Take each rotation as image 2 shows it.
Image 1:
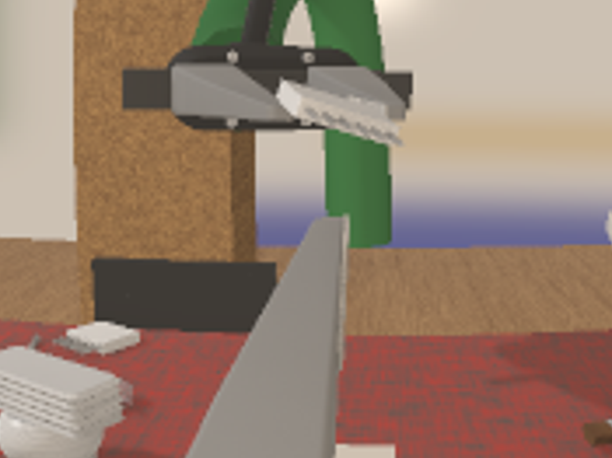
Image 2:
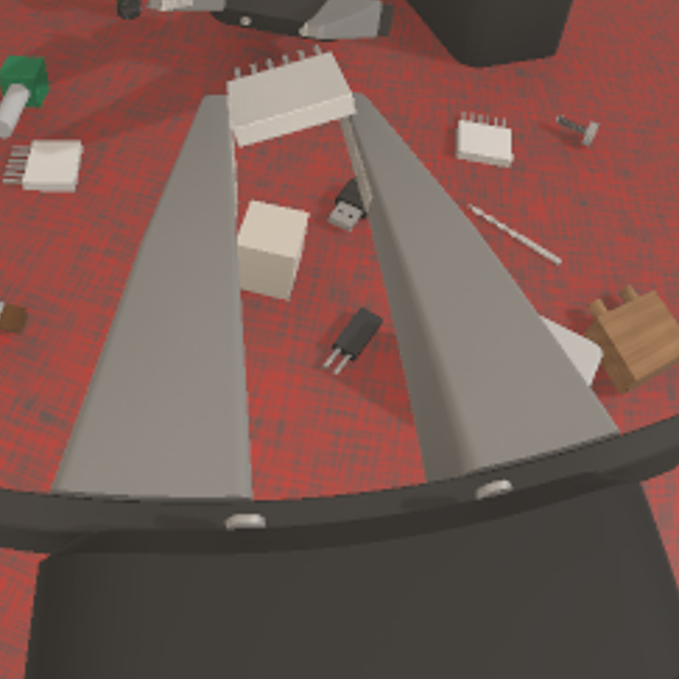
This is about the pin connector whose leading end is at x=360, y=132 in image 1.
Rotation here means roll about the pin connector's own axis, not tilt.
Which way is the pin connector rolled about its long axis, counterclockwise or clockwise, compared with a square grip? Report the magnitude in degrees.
16.9 degrees counterclockwise
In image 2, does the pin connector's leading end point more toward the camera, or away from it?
Away
